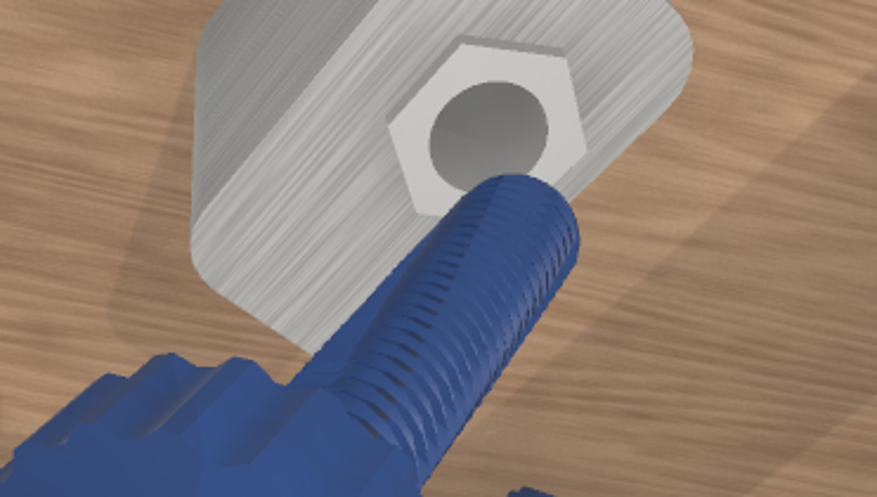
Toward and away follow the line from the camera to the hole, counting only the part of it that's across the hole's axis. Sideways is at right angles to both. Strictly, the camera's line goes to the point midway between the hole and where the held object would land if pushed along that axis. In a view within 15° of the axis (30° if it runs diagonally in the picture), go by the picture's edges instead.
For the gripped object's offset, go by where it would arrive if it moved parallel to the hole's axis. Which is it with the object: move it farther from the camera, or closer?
Move it farther from the camera, 3 mm.
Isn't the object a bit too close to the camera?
Yes
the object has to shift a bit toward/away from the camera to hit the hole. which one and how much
away, 3 mm
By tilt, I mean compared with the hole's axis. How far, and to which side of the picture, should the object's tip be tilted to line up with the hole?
23° to the left
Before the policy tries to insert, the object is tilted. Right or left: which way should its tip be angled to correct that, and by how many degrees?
Left, 23 degrees
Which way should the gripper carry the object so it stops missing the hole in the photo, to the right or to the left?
It should carry it to the right.
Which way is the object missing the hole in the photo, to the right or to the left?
It's missing it to the left.
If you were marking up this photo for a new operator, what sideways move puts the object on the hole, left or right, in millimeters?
Right, 1 mm
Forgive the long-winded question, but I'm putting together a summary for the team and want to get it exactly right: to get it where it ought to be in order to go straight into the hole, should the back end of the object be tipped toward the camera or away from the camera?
Away
